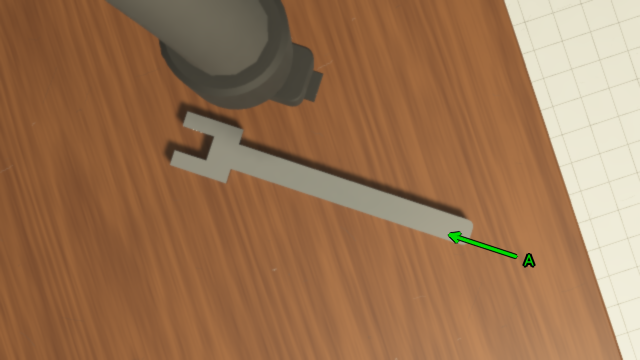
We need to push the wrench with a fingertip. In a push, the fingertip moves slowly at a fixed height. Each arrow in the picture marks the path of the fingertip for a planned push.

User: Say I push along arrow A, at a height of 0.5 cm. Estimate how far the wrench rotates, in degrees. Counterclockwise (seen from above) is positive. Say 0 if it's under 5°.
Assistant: 0
